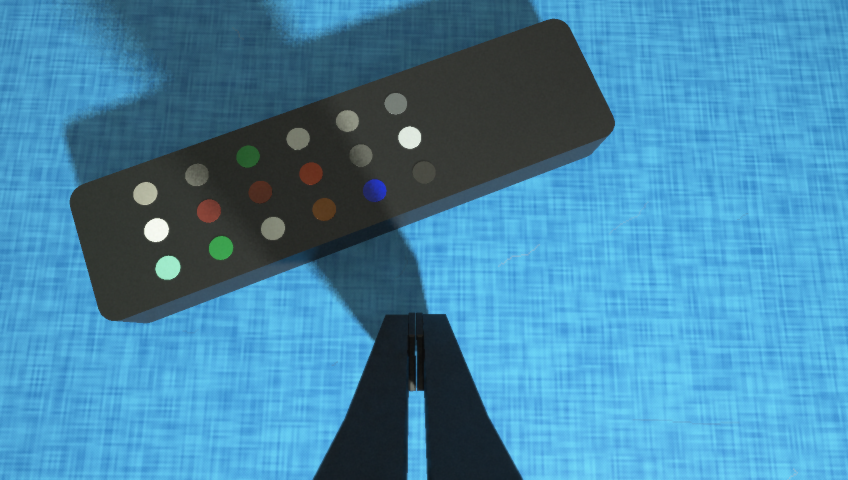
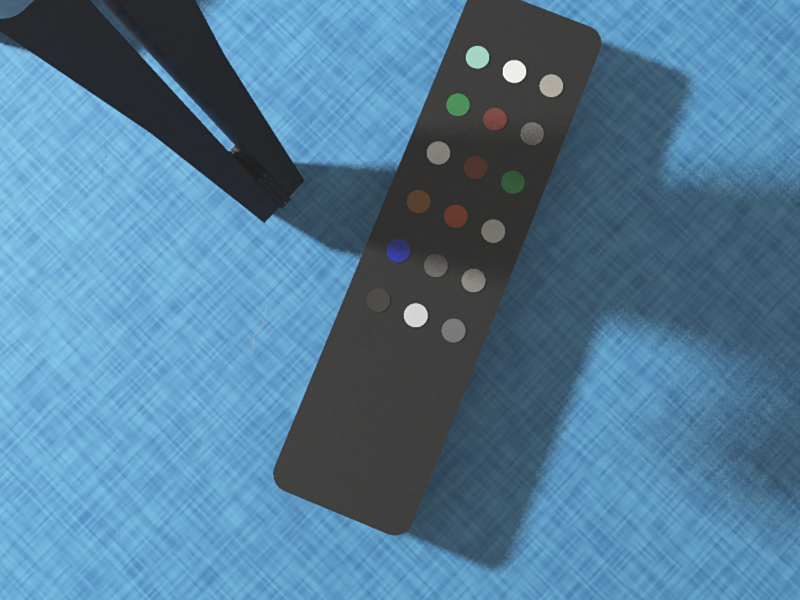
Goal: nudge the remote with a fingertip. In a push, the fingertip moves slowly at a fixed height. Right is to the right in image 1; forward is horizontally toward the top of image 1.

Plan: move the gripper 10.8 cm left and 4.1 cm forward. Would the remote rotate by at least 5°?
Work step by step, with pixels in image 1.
The push goes from (415, 338) to (77, 208).
In image 1, it goes mostly left.
The center of mass is at (351, 169).
The push's line passes below the center of mass.
Pushing left, below the center of mass, turns it clockwise.
Answer: Yes.
